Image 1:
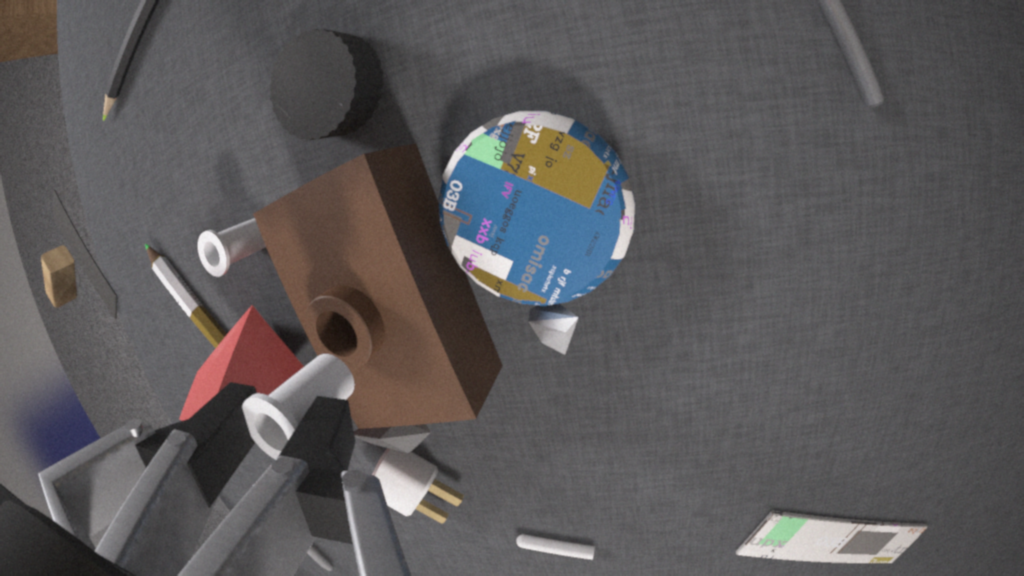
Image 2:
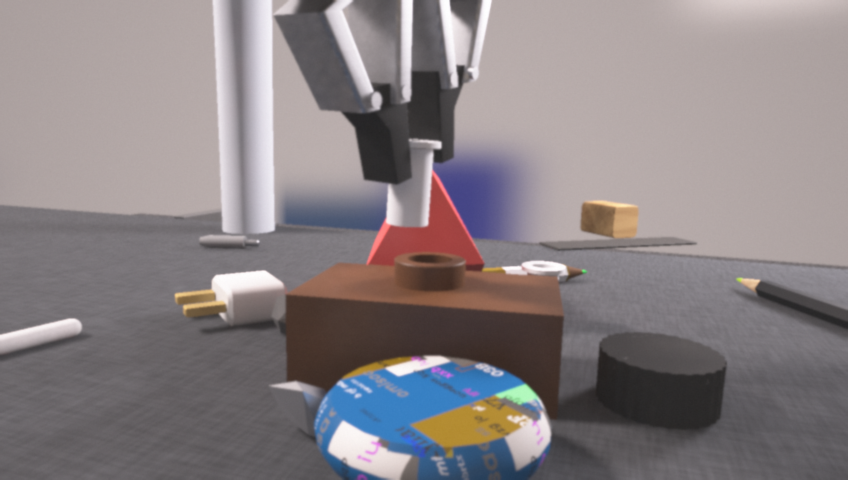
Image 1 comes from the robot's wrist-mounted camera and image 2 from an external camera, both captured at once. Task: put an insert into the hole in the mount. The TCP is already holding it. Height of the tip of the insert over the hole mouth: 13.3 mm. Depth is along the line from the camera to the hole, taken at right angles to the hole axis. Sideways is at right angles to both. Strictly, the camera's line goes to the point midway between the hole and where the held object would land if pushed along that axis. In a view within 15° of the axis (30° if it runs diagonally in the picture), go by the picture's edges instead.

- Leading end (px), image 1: (333, 376)
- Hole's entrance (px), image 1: (336, 334)
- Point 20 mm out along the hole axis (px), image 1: (298, 366)
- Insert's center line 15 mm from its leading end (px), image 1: (303, 402)
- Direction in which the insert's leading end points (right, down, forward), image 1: [0.24, -0.32, 0.92]
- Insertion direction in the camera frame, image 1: [0.24, -0.38, 0.89]
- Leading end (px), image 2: (407, 223)
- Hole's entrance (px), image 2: (430, 258)
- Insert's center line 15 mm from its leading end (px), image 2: (409, 181)
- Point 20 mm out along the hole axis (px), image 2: (431, 204)
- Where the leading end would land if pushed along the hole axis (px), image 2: (406, 259)
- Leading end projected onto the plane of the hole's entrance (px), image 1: (356, 354)
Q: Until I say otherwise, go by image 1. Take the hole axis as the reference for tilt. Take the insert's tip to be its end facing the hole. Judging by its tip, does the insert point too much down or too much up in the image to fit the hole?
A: down
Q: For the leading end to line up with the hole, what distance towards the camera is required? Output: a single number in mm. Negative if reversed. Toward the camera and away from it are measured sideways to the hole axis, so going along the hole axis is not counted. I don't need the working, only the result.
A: -1.2
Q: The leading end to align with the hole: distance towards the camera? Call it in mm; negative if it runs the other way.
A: -1.2
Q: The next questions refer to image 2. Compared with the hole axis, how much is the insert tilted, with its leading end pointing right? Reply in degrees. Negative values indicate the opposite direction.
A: -3
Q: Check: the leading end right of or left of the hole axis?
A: Left
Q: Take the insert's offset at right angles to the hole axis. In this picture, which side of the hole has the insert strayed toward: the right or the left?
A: It has strayed toward the left.
